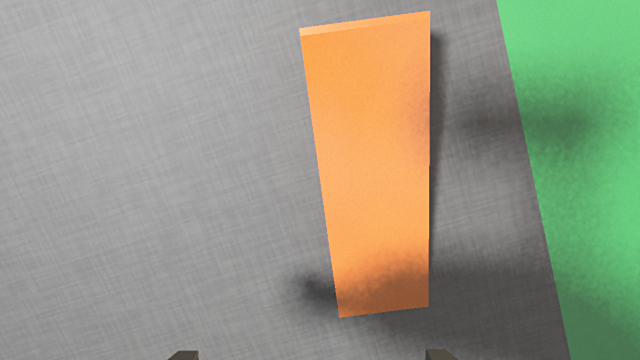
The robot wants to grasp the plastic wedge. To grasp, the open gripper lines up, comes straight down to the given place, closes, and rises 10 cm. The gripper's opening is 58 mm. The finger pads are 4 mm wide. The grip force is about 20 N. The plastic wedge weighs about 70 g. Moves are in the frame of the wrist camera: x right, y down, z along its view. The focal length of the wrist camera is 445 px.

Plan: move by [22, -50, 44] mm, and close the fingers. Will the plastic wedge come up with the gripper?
Yes

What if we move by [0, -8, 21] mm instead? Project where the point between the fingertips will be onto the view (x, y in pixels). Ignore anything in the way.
[313, 303]

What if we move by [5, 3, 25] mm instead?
[331, 333]

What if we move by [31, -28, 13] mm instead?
[423, 240]

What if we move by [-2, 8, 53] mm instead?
[308, 322]

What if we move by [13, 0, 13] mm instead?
[358, 337]

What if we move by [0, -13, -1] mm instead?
[312, 306]
